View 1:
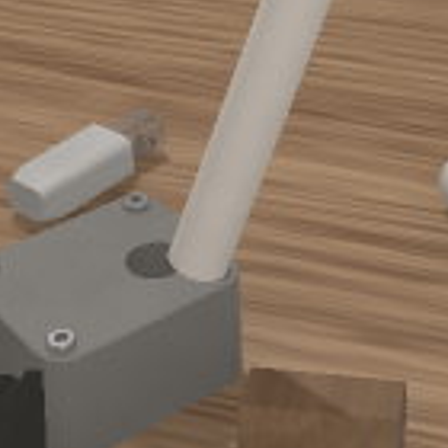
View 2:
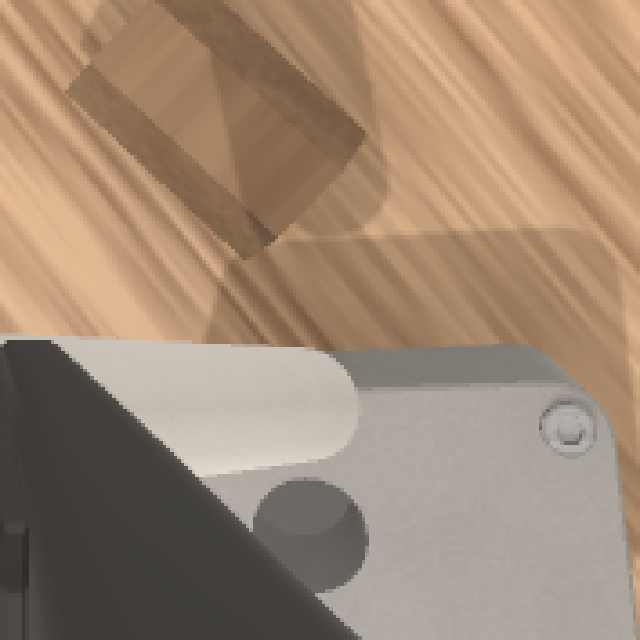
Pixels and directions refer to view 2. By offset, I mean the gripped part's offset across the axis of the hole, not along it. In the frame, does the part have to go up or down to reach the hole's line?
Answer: It has to go down in the frame.
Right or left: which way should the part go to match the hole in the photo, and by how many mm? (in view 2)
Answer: Right, 0.8 mm
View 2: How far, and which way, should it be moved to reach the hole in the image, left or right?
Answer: 0.8 mm right
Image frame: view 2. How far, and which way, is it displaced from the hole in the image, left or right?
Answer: 0.8 mm left
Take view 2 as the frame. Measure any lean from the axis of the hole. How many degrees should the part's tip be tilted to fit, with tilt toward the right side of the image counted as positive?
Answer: -17.5°
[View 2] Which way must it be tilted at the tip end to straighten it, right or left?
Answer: left
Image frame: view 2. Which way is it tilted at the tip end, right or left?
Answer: right
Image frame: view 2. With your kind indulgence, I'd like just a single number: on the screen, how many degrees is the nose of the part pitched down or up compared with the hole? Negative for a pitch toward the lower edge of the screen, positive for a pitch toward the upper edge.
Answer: -9.0°
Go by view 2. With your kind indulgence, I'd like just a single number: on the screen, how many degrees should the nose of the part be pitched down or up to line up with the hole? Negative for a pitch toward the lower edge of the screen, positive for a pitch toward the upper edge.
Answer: +9.0°
